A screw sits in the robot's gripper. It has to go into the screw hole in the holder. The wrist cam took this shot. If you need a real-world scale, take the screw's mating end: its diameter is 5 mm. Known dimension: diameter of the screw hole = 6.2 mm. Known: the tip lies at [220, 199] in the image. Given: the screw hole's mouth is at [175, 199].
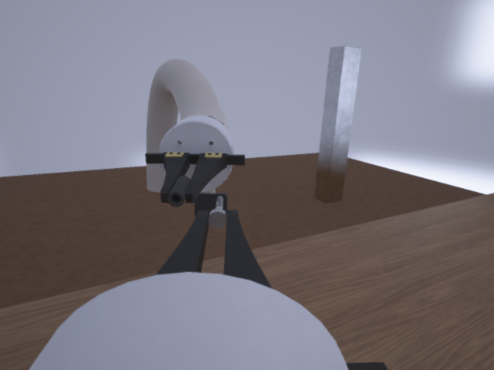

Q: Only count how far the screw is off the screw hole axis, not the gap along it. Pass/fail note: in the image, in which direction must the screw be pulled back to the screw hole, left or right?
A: Left
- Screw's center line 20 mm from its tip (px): [218, 209]
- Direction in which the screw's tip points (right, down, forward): [-0.03, -0.29, 0.96]
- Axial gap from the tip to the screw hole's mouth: 0 mm
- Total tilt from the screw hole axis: 1°
